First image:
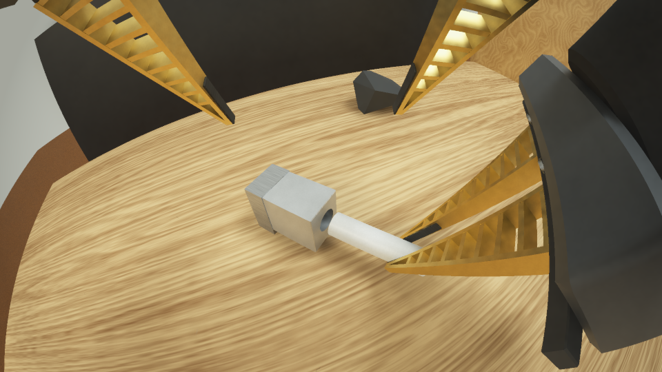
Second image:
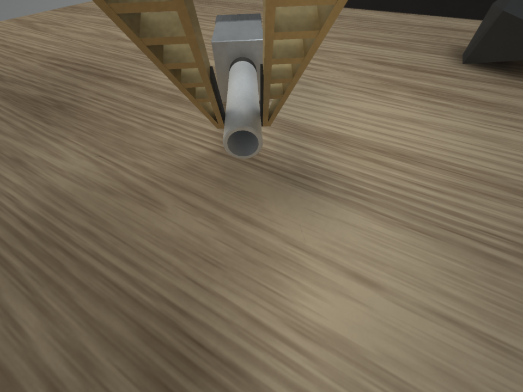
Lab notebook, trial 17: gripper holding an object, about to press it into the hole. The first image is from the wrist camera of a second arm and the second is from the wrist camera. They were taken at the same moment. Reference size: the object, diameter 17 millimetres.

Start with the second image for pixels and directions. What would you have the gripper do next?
It's lined up and straight, so slide it straight in.
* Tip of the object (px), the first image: (334,223)
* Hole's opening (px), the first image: (326,220)
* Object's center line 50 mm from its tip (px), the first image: (402,253)
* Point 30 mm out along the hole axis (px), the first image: (365,237)
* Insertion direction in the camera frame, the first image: [-0.86, -0.34, 0.39]
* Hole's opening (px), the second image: (243,71)
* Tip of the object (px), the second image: (243,75)
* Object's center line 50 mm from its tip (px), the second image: (243,119)
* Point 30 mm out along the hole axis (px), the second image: (243,94)
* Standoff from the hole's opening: 6.2 mm
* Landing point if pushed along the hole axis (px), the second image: (243,71)
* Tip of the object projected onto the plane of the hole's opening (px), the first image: (326,220)
